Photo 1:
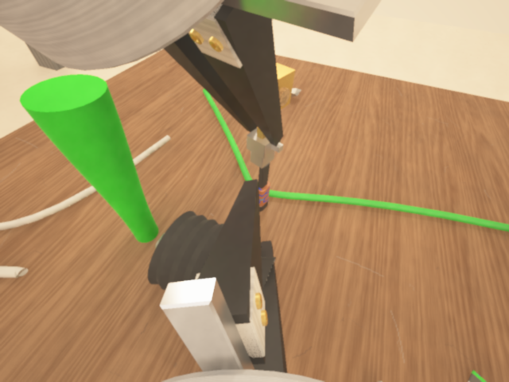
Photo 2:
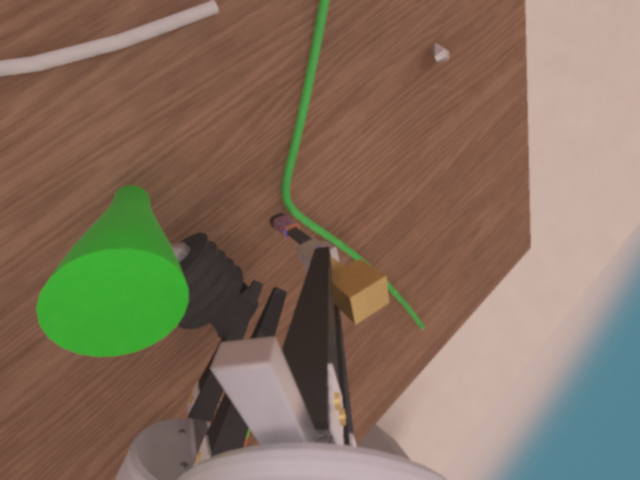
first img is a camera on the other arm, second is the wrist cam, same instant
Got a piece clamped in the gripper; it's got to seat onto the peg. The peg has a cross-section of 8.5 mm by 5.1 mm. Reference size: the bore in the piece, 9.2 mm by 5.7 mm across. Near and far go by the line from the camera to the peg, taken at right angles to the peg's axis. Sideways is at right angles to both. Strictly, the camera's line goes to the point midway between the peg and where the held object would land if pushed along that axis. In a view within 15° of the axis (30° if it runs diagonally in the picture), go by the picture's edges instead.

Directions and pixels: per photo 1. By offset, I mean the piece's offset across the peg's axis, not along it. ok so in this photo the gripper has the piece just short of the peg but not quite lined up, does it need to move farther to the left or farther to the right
farther to the right
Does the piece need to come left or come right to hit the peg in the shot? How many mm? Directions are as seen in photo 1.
Right, 2 mm
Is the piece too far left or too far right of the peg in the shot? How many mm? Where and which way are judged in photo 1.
Left, 2 mm
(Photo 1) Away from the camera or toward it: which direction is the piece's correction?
Away from the camera.
